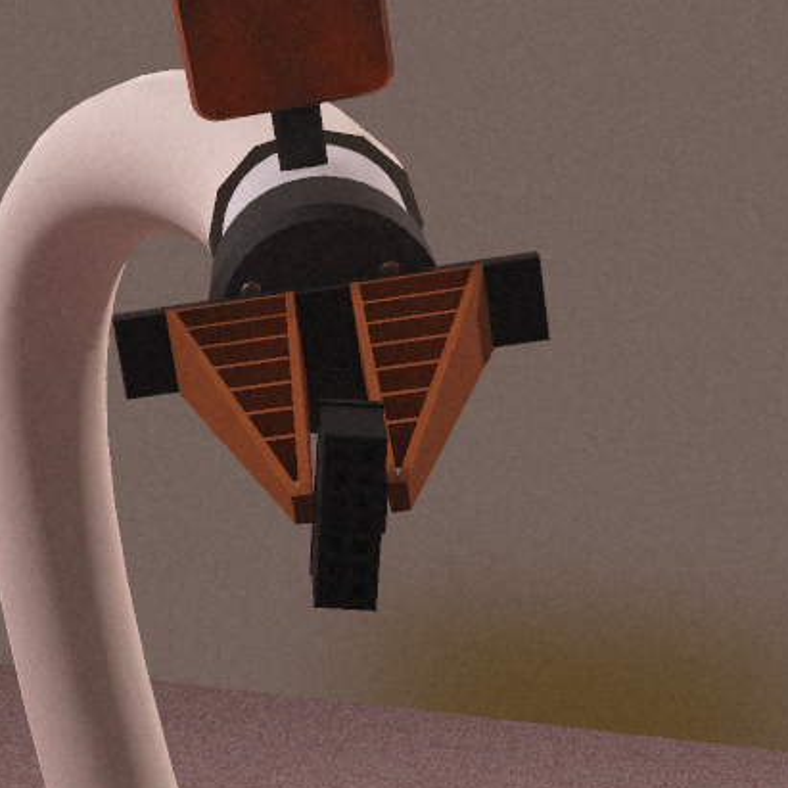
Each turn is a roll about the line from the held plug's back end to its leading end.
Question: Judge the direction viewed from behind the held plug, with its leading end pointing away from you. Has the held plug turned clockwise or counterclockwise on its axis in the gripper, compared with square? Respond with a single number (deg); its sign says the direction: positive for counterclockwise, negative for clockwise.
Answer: 11.4
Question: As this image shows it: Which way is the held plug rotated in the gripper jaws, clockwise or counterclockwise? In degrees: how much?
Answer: Clockwise, 11.4°
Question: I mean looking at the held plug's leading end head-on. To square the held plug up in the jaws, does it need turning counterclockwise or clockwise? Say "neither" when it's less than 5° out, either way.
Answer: Counterclockwise
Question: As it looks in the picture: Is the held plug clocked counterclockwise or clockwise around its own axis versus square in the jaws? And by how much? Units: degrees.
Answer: Clockwise, 11.4°
